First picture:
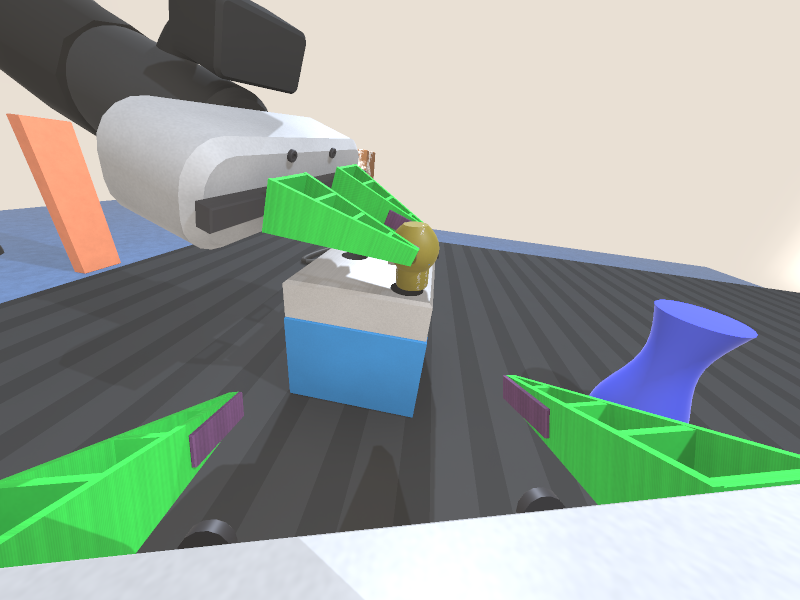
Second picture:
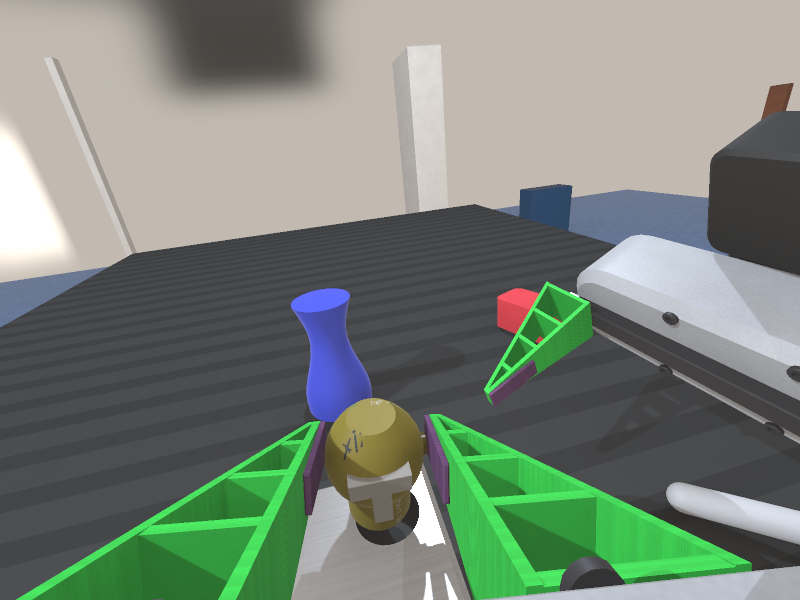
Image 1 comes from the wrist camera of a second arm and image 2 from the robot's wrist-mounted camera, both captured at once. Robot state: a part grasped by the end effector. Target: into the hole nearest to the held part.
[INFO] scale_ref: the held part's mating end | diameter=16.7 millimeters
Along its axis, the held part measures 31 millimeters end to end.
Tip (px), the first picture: [411, 284]
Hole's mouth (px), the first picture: [406, 288]
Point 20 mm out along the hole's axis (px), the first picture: [411, 251]
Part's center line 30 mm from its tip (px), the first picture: [415, 227]
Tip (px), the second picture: [380, 500]
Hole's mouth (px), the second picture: [387, 512]
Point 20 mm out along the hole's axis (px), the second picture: [378, 457]
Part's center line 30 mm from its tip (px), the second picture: [371, 419]
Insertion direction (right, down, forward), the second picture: [0.10, 0.91, 0.40]
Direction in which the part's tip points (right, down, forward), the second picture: [0.05, 0.89, 0.45]
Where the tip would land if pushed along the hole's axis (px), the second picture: [381, 506]
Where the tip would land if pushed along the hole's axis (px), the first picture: [410, 288]
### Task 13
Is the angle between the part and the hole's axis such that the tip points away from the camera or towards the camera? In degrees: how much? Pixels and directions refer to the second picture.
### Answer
Away, 3.9°
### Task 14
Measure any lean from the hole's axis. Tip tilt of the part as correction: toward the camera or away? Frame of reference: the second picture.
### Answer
As correction, the tip should be tilted 3.9° toward the camera.
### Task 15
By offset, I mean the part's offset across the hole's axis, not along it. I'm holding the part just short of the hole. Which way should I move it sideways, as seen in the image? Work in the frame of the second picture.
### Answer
Right.
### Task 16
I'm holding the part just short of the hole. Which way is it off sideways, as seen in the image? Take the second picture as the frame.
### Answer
Left.
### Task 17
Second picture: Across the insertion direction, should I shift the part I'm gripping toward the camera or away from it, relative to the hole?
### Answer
I should shift it toward the camera.
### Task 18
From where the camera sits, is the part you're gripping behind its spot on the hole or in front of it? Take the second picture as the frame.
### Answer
Behind
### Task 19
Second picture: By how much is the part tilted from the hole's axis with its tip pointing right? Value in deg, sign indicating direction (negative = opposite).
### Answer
-2.4
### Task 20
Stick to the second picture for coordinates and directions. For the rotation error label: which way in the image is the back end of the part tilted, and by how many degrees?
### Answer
Right, 2.4°
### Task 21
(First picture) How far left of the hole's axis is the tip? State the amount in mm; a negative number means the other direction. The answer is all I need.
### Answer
-2.1
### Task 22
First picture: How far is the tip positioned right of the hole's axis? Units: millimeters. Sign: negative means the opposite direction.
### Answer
2.1
